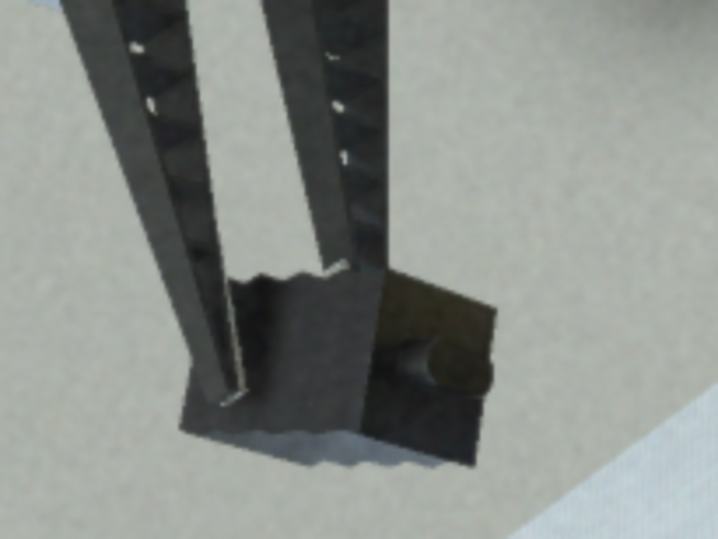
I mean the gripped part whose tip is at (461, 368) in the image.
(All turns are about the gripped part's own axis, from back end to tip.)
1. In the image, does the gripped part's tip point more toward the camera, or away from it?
Toward
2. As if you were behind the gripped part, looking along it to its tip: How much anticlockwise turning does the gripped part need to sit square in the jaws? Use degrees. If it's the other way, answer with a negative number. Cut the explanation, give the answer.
-5
